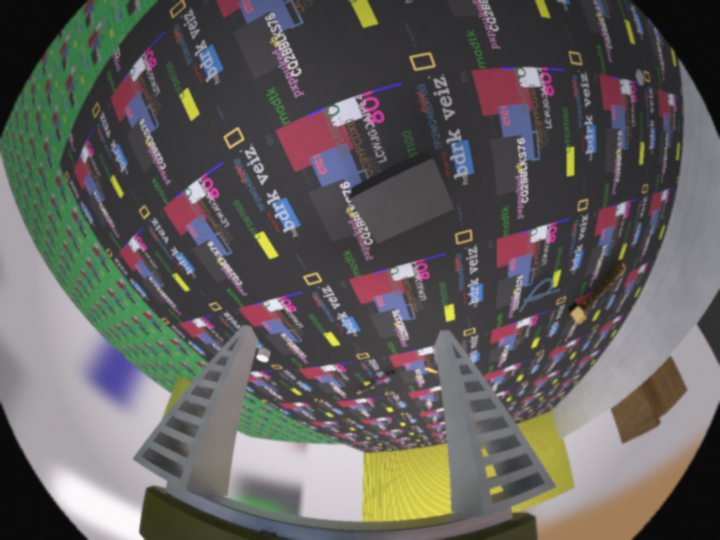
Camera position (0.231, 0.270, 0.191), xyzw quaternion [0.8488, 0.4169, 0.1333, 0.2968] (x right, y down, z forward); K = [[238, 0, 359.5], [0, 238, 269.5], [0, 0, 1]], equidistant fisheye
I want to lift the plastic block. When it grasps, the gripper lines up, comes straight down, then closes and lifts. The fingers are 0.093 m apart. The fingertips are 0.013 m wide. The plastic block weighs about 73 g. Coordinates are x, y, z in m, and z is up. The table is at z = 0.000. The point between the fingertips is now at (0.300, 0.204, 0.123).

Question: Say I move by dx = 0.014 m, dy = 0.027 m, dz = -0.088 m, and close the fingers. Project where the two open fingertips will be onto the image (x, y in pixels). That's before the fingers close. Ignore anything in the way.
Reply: (330, 236) and (450, 238)

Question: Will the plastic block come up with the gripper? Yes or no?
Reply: No

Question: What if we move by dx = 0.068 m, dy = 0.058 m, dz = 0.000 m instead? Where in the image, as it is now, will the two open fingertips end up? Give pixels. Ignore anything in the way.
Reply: (420, 357) and (547, 342)

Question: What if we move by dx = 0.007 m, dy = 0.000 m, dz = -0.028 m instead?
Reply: (278, 302) and (432, 305)

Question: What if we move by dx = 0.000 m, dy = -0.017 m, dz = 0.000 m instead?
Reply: (239, 342) and (407, 350)

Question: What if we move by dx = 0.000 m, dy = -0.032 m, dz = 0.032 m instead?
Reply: (212, 394) and (386, 414)

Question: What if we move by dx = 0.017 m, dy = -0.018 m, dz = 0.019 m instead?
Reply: (254, 385) and (426, 392)

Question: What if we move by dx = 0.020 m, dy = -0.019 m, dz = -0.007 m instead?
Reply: (268, 351) and (420, 356)

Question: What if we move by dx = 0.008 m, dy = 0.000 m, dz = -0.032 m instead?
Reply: (280, 299) and (432, 301)

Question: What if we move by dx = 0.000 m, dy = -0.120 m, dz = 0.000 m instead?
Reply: (191, 372) and (285, 390)
